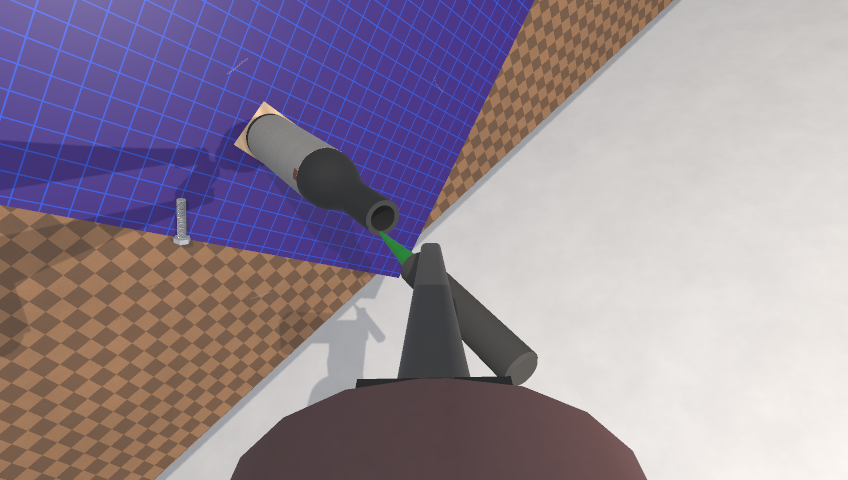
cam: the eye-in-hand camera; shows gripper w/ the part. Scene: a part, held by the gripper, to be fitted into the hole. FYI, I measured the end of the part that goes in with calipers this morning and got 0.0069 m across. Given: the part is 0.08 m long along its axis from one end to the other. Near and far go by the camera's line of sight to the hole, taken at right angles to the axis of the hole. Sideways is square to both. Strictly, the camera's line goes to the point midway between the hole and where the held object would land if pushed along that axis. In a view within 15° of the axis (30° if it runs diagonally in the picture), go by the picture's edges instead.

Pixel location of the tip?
[380, 233]
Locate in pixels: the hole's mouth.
[382, 218]
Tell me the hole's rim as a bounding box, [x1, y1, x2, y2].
[370, 205, 394, 230]
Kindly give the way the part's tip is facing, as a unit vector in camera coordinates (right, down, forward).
[-0.54, -0.48, 0.70]
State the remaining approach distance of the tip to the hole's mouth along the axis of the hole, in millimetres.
8.3 mm
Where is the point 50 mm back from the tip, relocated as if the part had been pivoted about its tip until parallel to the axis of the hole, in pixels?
[459, 293]
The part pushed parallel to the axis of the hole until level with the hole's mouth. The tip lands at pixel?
[370, 225]
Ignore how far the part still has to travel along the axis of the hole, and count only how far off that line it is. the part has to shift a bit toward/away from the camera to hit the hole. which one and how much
away, 2.8 mm
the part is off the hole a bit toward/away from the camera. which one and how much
toward, 2.8 mm
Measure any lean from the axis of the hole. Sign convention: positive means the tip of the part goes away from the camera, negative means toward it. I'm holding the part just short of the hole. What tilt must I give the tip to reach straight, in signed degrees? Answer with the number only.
4
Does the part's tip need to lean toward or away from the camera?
It needs to lean away from the camera.
